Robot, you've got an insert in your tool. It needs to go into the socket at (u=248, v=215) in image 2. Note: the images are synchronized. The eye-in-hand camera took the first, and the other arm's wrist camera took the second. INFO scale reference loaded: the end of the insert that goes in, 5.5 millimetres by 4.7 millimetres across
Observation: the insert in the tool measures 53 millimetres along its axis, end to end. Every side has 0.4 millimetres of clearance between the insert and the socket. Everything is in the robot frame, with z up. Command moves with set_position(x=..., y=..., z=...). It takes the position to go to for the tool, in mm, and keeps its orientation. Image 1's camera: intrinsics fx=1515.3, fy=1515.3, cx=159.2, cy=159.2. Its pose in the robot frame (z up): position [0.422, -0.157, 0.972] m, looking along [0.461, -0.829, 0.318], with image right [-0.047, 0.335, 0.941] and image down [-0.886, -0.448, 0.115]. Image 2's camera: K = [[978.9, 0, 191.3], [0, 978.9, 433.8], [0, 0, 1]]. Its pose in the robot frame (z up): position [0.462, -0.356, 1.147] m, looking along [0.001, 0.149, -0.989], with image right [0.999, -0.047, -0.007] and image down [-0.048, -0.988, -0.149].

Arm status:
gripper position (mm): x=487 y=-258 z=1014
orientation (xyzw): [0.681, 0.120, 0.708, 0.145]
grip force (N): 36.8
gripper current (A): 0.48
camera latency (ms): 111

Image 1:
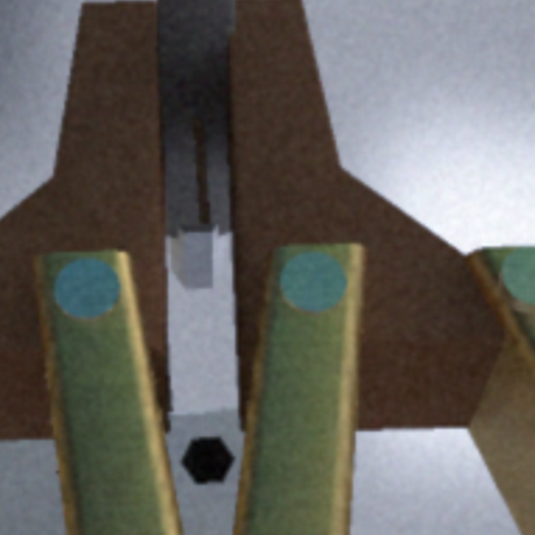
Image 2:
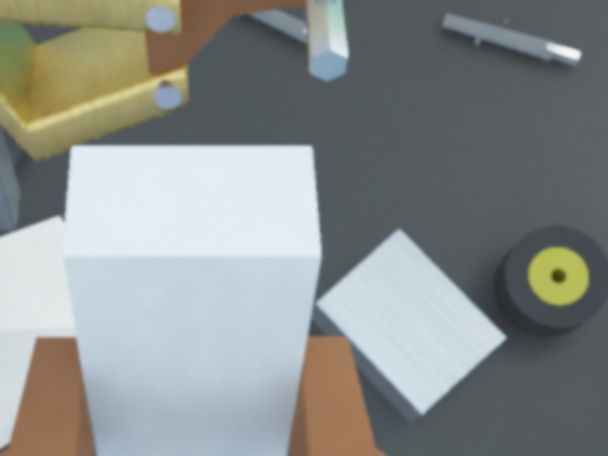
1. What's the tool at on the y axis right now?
-258 mm
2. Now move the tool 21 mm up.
set_position(x=487, y=-258, z=1035)
